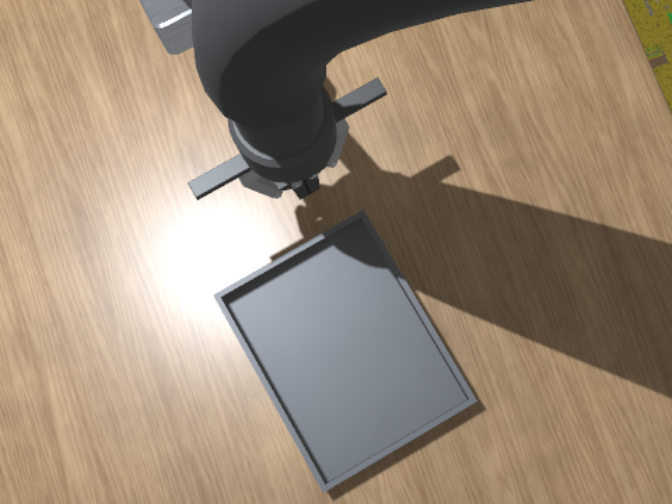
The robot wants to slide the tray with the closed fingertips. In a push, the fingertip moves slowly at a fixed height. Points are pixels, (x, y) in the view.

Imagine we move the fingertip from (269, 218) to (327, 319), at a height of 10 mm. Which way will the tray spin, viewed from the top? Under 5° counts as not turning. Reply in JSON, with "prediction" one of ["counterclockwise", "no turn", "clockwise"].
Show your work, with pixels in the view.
In the view, it goes mostly down.
The center of mass is at (344, 349).
The push's line passes through the center of mass.
Pushing down, through the center of mass, slides it with almost no turn.
Answer: {"prediction": "no turn"}
